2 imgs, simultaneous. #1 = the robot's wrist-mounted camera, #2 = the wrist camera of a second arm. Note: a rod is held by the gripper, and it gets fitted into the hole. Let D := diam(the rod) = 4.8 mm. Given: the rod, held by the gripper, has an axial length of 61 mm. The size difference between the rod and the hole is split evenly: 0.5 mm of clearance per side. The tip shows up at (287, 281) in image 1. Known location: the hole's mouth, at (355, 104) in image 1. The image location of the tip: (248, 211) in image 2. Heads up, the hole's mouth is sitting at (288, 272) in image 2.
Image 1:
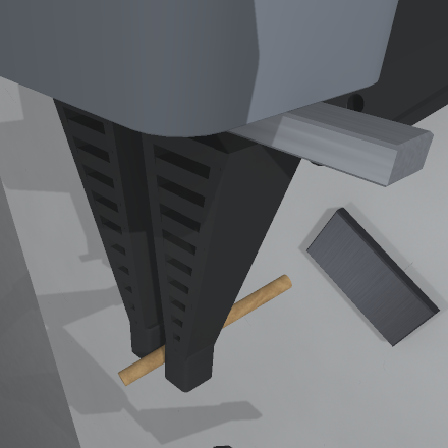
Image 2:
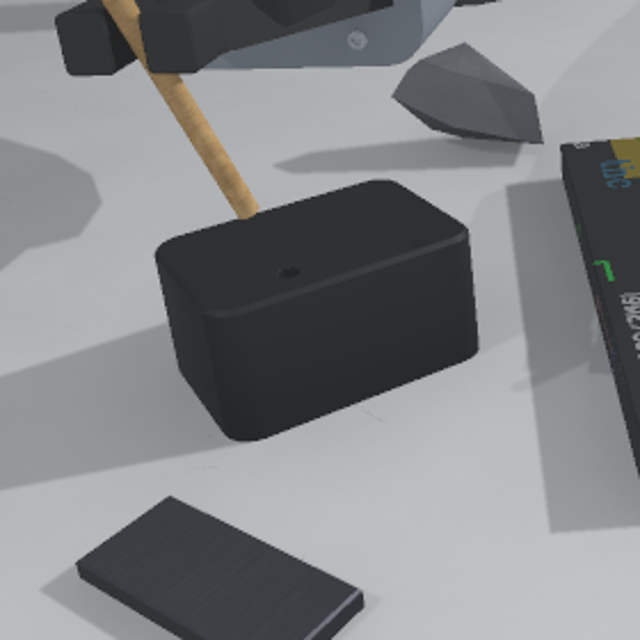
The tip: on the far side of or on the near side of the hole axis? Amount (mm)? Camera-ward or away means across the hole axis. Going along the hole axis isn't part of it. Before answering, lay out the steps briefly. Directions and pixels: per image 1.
Image 1: tip at (287, 281), hole at (355, 104)
Image 2: tip at (248, 211), hole at (288, 272)
Let g be the gap along the axis, d the offset away from image 1's camera, and s the offset downward in image 1
s ≈ 40.0 mm
In image 1 it looks 26.4 mm out along the axis: 0.55 g + 0.82 d - 0.16 s = 26.4
In image 2 it looks 13.7 mm out along the axis: 0.9 g - 0.1 d - 0.42 s = 13.7
Solving: g = 35.7 mm, d = 16.1 mm
Answer: far side, 16.1 mm
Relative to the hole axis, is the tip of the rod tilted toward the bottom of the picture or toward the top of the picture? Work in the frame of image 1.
up
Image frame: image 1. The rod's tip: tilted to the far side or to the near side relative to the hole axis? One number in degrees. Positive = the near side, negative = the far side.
20
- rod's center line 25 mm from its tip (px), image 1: (221, 320)
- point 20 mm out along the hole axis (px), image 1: (314, 118)
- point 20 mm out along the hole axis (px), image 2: (277, 200)
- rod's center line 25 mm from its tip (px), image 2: (188, 115)
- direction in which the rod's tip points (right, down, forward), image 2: [0.35, 0.75, 0.57]
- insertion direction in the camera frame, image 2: [0.08, 0.92, 0.39]
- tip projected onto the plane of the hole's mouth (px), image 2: (274, 361)
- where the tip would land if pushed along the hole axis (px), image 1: (353, 244)
